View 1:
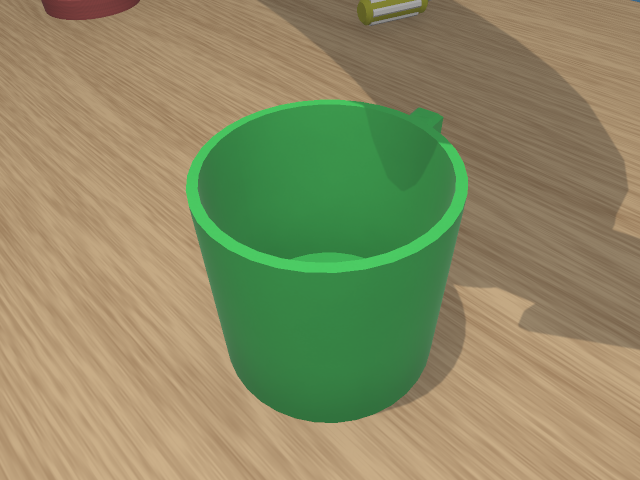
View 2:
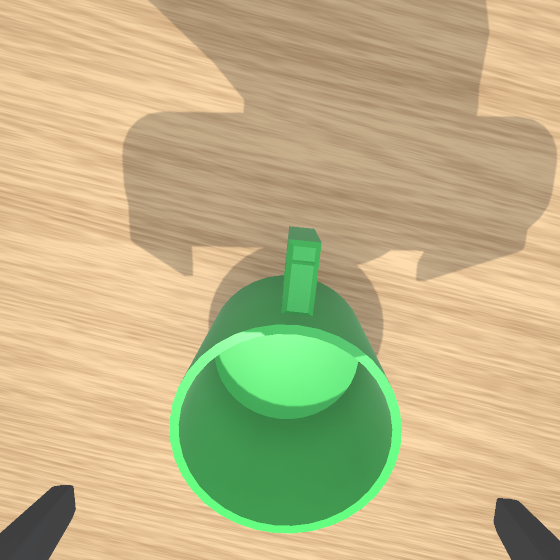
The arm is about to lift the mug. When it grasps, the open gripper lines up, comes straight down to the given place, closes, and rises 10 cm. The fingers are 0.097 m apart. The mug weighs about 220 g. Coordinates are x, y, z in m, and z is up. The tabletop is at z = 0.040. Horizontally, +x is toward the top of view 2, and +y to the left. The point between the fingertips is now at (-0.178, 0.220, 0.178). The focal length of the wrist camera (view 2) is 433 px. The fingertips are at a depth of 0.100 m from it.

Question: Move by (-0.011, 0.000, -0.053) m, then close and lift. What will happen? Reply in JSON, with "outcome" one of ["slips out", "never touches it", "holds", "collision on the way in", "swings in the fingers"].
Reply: {"outcome": "never touches it"}

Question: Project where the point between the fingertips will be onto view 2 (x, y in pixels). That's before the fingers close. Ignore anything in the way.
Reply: (285, 422)

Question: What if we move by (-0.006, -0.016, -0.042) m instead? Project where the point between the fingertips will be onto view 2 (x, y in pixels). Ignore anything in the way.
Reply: (333, 429)

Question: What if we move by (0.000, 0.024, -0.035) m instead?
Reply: (207, 420)

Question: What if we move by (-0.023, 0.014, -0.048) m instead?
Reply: (245, 462)

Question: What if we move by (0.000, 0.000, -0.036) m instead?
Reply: (284, 420)
